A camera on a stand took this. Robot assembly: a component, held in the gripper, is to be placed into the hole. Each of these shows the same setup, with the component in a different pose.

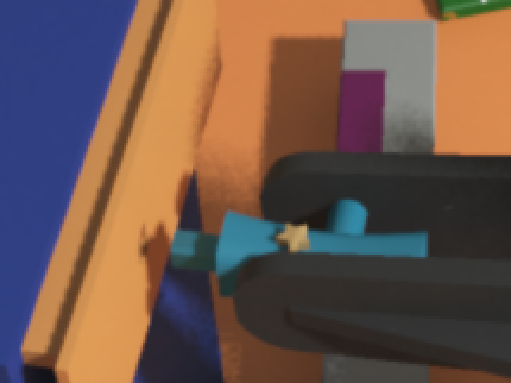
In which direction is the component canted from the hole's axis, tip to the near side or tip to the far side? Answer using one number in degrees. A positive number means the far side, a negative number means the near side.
0

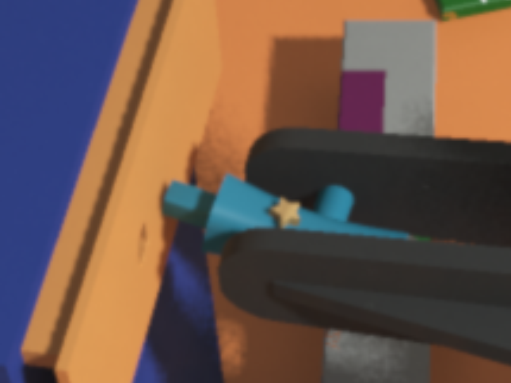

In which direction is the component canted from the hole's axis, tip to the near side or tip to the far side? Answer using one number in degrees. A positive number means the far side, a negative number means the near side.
-6

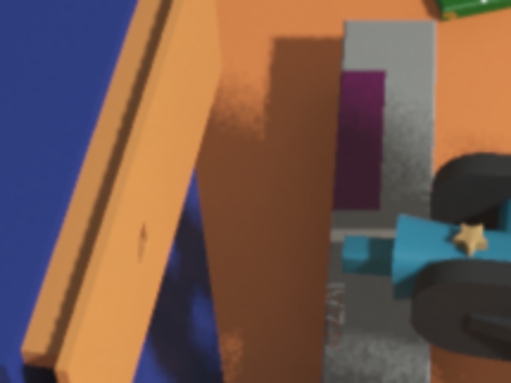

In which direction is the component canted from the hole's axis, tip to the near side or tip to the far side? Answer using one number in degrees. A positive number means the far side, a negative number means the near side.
0

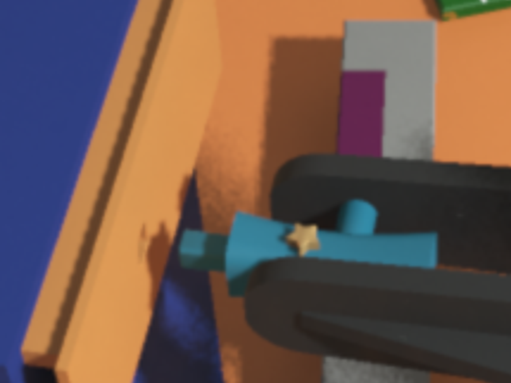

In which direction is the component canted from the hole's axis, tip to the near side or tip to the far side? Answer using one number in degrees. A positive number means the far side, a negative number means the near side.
0
